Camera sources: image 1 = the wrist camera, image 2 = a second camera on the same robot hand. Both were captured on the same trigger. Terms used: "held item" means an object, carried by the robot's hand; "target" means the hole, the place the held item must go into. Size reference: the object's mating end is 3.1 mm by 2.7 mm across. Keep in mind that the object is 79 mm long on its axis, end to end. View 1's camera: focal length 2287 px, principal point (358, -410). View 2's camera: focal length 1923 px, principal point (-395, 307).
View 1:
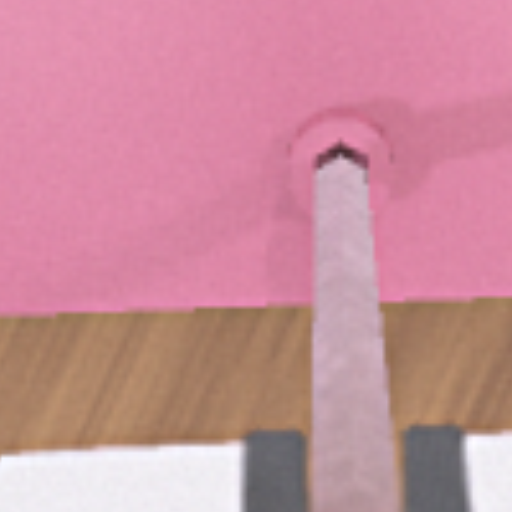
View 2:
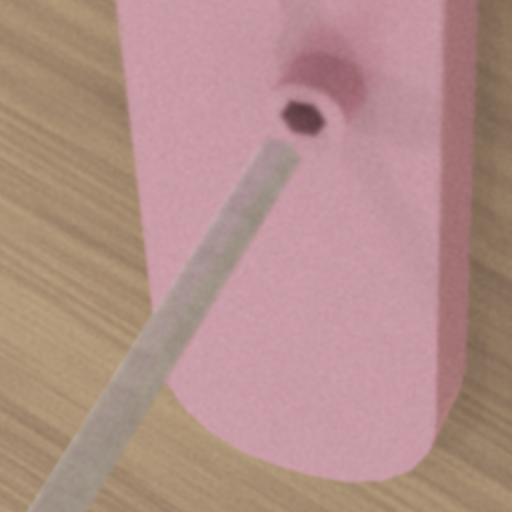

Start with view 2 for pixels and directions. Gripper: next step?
It's lined up and straight, so push it straight in.
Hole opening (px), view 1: (341, 172)
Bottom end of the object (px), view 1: (341, 184)
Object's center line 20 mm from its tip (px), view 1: (345, 275)
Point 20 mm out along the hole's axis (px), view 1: (343, 258)
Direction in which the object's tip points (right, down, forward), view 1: [-0.02, 0.06, 1.00]
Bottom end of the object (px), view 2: (280, 152)
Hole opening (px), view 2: (303, 118)
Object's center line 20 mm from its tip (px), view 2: (156, 351)
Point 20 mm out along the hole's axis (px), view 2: (183, 312)
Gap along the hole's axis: 4 mm
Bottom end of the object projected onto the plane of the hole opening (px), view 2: (301, 118)
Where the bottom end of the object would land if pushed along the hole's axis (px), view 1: (340, 170)

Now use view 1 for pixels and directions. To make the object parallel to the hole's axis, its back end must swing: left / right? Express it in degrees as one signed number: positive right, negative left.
0

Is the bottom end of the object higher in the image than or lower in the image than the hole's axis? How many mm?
0 mm
